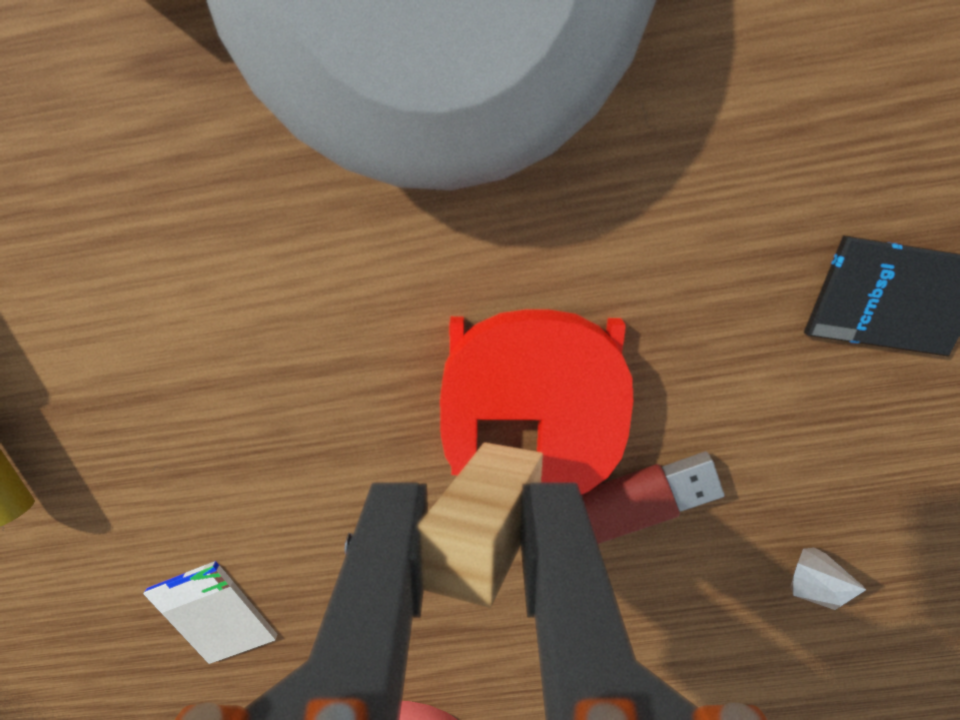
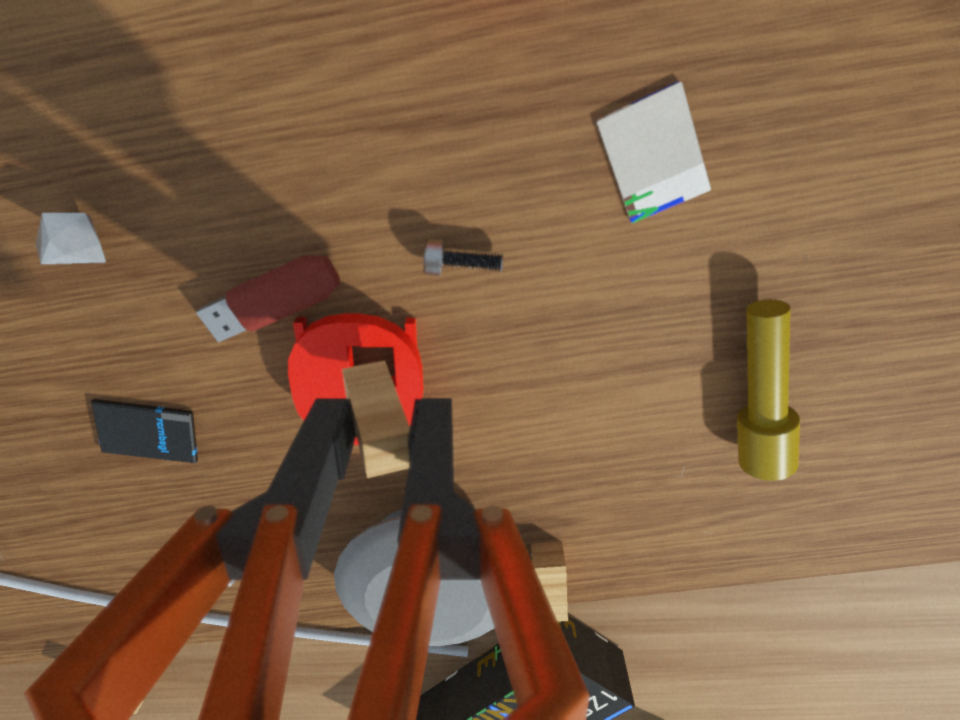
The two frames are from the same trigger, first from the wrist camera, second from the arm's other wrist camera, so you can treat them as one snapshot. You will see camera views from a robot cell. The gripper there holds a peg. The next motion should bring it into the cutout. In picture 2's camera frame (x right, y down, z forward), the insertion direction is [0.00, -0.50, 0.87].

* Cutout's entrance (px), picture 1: (508, 447)
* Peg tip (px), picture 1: (511, 474)
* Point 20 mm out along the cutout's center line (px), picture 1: (512, 501)
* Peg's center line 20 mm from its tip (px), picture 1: (481, 523)
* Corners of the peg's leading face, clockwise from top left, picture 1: (484, 442), (542, 452), (539, 506), (482, 495)
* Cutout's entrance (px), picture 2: (371, 366)
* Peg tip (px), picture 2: (365, 381)
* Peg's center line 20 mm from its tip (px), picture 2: (378, 422)
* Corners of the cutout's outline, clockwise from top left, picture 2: (346, 346), (393, 347), (396, 386), (351, 386)
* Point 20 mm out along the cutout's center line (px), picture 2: (361, 401)
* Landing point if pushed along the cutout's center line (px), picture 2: (370, 365)
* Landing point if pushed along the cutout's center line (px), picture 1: (509, 449)
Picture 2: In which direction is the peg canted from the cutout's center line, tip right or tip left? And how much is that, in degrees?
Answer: 21° left
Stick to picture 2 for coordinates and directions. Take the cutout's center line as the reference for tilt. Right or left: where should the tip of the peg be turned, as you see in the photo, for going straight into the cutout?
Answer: right
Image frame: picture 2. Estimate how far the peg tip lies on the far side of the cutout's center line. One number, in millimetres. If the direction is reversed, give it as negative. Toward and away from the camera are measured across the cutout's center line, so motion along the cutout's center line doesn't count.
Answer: -0.4
